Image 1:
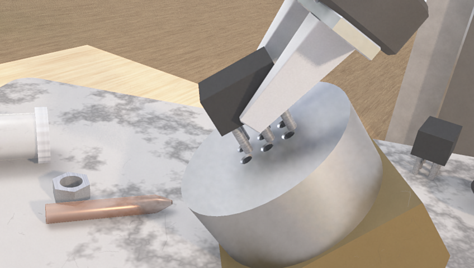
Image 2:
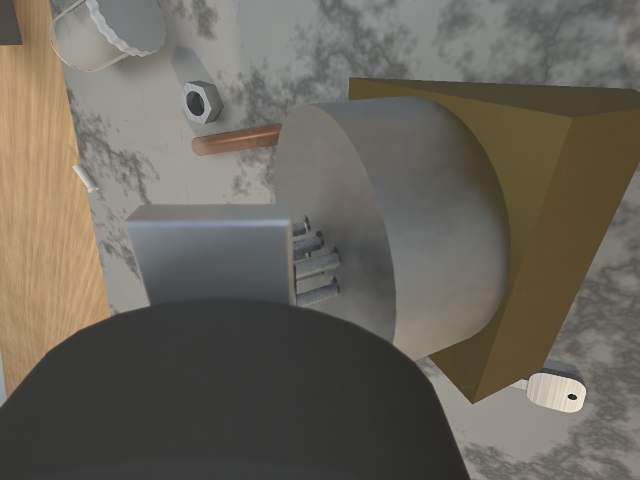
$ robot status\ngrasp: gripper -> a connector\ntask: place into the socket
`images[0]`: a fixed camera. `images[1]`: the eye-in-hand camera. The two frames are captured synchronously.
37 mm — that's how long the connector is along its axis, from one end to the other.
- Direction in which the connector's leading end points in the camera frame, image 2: [0.88, -0.22, 0.41]
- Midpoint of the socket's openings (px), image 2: (320, 253)
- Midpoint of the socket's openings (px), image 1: (265, 141)
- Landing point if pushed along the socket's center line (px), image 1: (270, 137)
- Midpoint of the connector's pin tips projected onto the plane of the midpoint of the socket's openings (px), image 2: (323, 256)
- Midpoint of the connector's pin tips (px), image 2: (318, 257)
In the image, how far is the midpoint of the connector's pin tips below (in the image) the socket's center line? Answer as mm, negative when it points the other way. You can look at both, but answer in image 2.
+1
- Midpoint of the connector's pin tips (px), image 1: (268, 133)
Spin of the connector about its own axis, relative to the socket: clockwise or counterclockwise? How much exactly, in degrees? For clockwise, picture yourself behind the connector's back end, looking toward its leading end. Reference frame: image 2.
0°
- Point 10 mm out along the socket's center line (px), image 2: (294, 259)
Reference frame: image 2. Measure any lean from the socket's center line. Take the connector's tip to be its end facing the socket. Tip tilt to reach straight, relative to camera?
3° toward the camera.
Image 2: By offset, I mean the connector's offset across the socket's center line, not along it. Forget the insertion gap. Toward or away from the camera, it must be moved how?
Away from the camera
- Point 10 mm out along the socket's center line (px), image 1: (255, 126)
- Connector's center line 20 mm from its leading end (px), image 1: (249, 101)
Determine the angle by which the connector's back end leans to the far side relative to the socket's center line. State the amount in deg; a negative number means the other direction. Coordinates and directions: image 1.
+1
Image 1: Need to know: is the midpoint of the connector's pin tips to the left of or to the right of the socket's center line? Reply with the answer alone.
Right
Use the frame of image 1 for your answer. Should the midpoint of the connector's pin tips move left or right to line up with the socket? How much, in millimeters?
3 mm left
